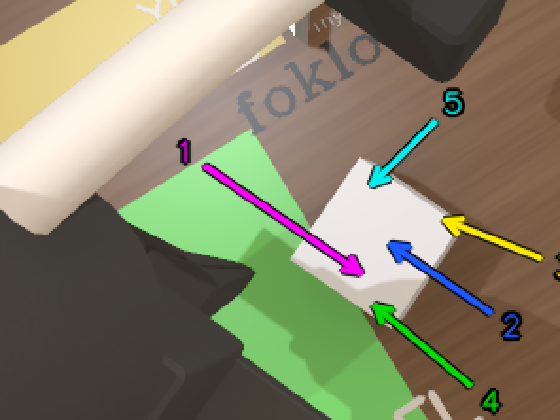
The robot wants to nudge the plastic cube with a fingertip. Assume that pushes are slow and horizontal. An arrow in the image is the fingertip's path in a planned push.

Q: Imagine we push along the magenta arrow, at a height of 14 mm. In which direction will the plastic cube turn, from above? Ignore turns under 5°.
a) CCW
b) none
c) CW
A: a
